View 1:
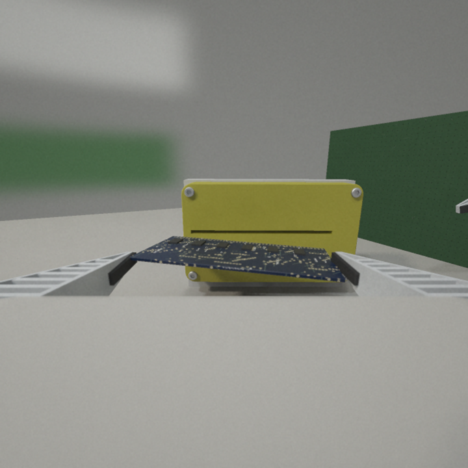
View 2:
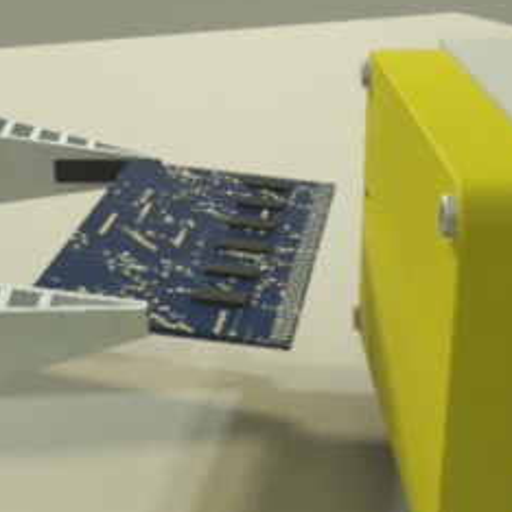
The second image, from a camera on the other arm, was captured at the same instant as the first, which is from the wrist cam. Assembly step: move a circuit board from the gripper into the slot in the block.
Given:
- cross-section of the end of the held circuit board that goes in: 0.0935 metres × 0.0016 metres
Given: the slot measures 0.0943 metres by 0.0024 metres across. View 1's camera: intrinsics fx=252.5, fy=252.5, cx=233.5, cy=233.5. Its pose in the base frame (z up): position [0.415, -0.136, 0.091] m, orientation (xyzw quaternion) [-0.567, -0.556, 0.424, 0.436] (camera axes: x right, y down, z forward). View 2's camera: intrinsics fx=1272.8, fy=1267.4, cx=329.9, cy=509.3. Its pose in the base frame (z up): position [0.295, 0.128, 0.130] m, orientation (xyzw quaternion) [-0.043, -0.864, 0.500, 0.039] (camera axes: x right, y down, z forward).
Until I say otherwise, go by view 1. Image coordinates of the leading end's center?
(245, 243)
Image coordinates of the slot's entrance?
(261, 232)
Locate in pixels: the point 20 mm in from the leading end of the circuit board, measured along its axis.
(240, 251)
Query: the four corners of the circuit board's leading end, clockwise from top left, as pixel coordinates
(176, 236), (319, 248), (319, 250), (176, 238)
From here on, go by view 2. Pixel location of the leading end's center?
(316, 255)
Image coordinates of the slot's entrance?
(392, 257)
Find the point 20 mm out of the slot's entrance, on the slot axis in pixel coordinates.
(292, 258)
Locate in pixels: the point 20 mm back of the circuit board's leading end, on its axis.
(221, 243)
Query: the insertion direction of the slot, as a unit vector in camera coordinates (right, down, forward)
[1.00, -0.02, 0.09]
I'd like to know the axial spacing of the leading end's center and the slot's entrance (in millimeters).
14
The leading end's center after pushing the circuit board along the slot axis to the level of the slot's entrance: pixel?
(384, 254)
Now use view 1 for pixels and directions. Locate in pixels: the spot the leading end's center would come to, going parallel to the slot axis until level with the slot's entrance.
(244, 236)
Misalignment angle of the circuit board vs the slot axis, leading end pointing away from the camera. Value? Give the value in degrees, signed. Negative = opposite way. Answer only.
7
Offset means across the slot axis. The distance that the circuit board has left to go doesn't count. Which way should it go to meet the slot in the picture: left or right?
Right
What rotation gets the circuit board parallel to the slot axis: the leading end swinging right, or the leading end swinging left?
Left
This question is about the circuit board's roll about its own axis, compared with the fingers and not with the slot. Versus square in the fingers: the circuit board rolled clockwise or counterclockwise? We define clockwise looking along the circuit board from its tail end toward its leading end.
Clockwise
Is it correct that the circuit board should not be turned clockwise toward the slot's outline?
Yes
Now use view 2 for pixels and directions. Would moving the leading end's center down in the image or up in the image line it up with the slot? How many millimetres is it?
1 mm down
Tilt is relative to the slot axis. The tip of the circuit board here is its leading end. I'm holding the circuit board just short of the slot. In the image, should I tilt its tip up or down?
Up
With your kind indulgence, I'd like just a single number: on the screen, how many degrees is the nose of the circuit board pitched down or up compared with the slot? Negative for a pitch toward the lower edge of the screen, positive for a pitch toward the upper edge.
-7°
